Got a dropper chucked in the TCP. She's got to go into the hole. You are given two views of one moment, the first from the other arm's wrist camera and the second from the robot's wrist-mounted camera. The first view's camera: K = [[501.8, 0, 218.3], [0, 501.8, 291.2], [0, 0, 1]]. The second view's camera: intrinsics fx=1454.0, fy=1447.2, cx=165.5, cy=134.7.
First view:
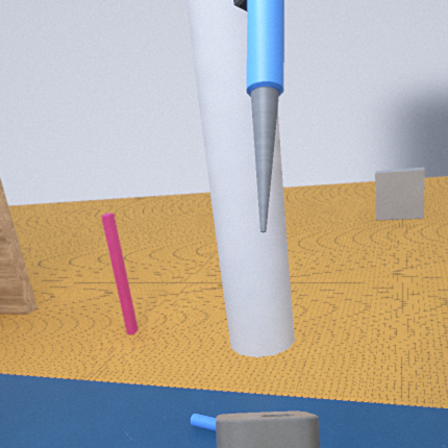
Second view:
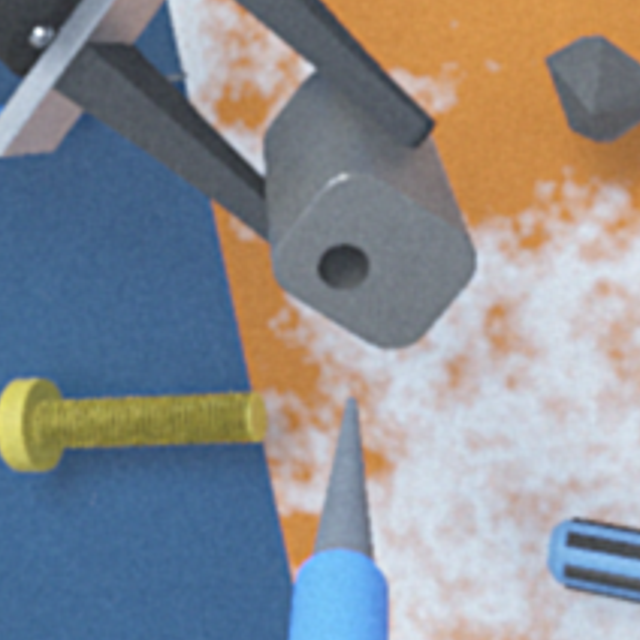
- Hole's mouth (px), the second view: [343, 267]
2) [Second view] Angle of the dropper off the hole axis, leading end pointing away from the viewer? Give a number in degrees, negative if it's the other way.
1
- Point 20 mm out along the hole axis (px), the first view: [273, 343]
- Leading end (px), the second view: [351, 401]
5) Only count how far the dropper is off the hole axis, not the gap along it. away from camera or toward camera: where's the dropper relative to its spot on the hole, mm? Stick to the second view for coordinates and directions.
toward camera, 4.4 mm
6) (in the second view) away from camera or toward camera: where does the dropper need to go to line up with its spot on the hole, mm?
away from camera, 4.4 mm
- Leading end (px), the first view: [263, 232]
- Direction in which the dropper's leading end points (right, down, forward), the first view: [-0.02, 1.00, -0.09]
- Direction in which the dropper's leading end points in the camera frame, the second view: [0.15, -0.36, 0.92]
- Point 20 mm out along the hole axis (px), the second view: [353, 320]
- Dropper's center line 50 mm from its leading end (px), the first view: [265, 67]
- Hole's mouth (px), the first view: [277, 415]
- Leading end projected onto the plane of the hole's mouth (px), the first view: [274, 416]
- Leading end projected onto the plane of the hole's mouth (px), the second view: [327, 247]
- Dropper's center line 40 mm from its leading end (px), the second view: [342, 575]
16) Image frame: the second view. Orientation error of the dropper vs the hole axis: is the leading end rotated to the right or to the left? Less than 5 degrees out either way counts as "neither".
Right
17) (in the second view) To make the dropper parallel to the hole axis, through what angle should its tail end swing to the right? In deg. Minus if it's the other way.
6
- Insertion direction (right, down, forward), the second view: [0.03, -0.36, 0.93]
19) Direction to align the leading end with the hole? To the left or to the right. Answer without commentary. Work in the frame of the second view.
Right
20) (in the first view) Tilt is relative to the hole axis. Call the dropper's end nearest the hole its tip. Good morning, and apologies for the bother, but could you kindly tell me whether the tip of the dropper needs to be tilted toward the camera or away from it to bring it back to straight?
Toward
